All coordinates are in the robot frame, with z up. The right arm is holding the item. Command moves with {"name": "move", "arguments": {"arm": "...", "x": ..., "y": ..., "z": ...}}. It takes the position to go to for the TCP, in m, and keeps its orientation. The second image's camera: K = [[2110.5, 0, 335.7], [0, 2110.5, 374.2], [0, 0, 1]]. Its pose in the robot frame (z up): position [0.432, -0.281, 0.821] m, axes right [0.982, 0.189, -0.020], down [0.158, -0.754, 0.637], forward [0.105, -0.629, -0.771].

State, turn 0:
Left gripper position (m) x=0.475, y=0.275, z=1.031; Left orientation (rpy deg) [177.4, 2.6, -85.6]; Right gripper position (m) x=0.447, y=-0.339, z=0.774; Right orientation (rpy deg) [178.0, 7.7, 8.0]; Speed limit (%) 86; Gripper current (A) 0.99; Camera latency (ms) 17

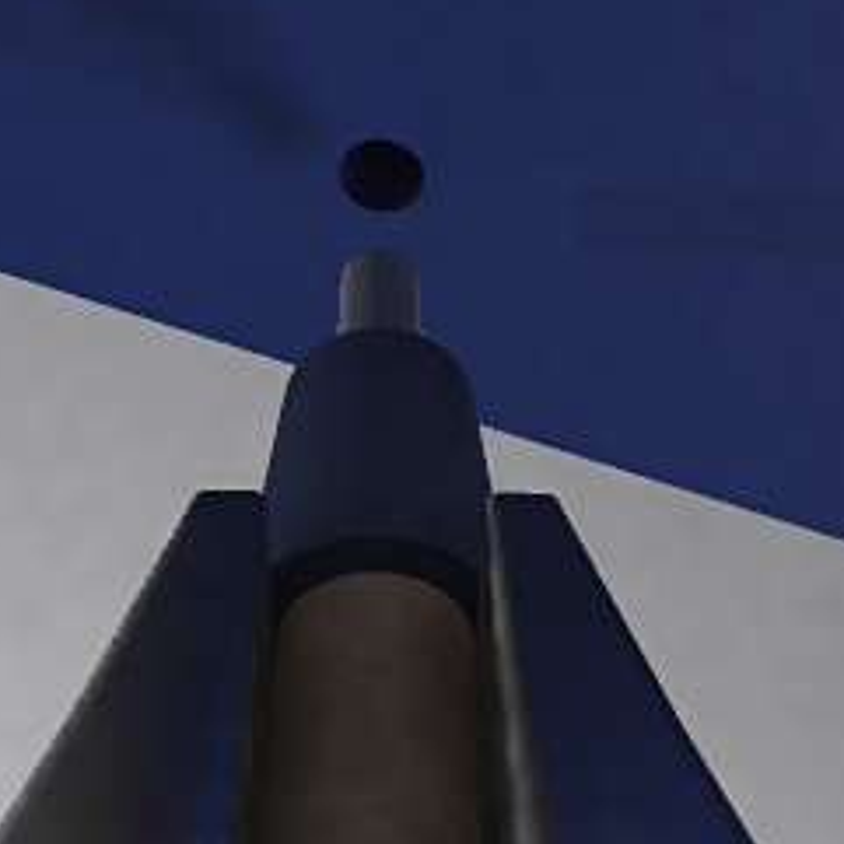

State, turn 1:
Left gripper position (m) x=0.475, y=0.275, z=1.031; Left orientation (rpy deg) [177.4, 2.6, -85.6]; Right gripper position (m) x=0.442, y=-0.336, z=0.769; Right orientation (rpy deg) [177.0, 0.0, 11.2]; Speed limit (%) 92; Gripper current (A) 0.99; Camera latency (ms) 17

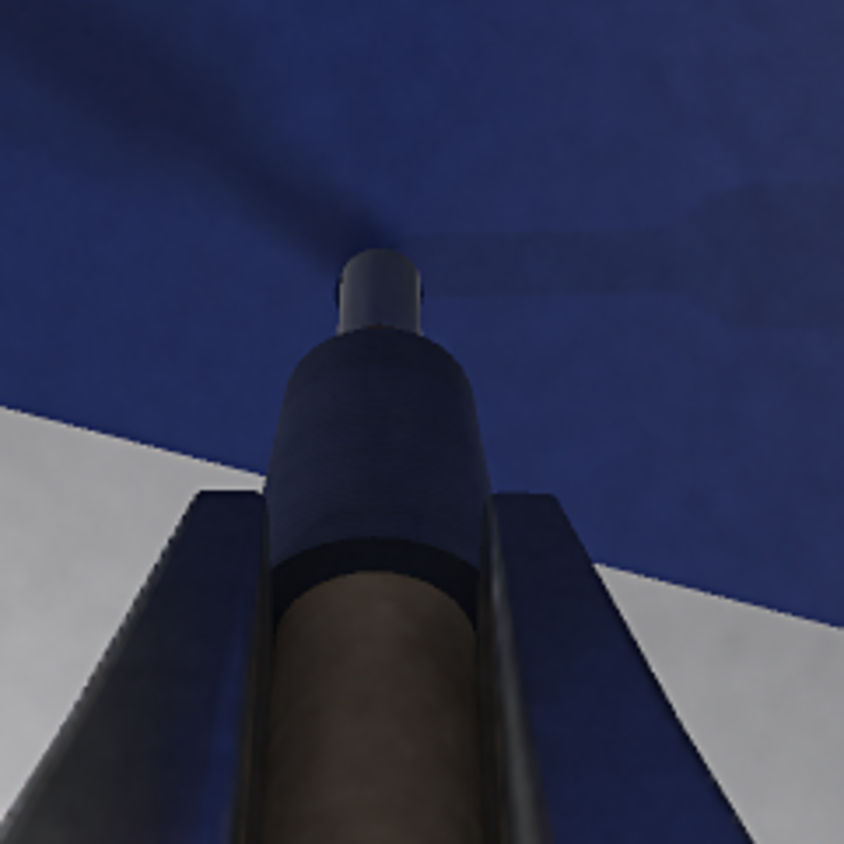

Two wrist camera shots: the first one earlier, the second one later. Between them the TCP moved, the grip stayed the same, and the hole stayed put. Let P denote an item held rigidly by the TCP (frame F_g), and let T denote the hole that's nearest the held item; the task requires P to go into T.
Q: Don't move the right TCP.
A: {"name": "move", "arguments": {"arm": "right", "x": 0.442, "y": -0.336, "z": 0.769}}
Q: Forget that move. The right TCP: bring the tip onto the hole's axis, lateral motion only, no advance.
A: {"name": "move", "arguments": {"arm": "right", "x": 0.442, "y": -0.338, "z": 0.769}}
